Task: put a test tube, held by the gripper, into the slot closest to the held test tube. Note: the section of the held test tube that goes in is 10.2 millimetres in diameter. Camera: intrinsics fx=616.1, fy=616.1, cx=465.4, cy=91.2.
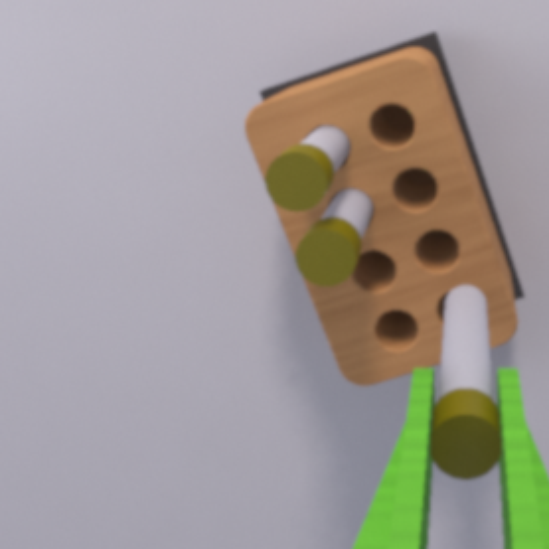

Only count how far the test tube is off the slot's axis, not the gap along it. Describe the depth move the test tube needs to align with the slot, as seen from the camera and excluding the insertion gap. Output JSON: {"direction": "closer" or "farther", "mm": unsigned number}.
{"direction": "farther", "mm": 3.4}

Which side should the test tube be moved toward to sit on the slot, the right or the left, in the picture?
left

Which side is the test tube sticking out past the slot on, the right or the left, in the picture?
right

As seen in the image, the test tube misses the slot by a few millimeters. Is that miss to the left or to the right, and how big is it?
To the right, 1.7 mm
